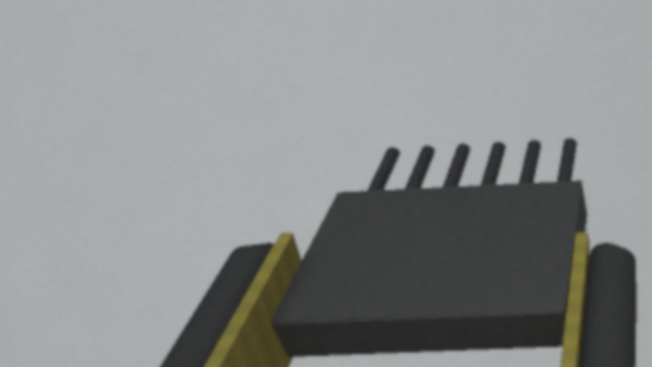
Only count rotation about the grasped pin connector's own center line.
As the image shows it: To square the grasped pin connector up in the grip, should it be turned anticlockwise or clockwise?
Clockwise
